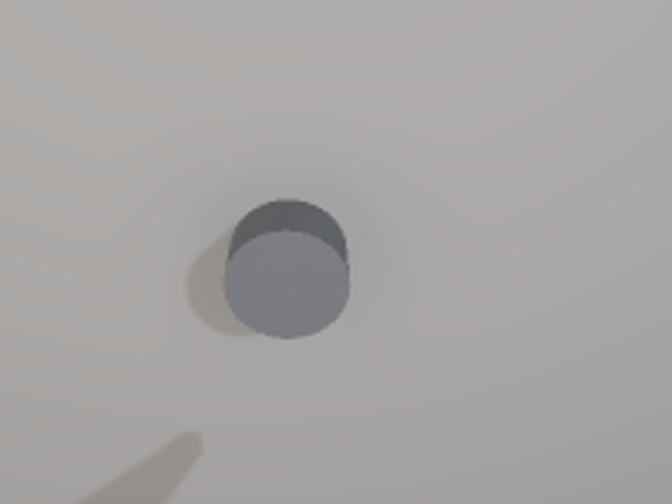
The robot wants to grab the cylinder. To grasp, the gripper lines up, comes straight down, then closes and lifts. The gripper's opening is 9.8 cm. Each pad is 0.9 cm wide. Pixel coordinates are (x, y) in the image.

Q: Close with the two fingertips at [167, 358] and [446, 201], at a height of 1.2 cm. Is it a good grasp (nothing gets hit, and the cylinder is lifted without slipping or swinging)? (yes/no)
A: yes
